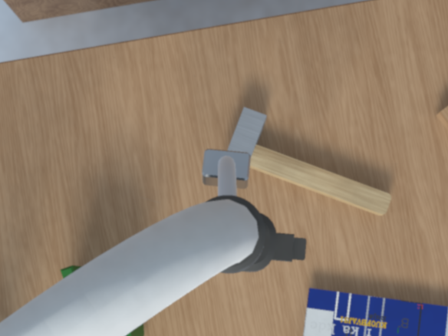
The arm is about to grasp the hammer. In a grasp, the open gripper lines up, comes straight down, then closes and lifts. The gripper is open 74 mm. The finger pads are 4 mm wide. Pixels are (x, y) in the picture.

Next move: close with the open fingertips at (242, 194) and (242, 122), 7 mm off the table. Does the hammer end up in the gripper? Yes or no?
No
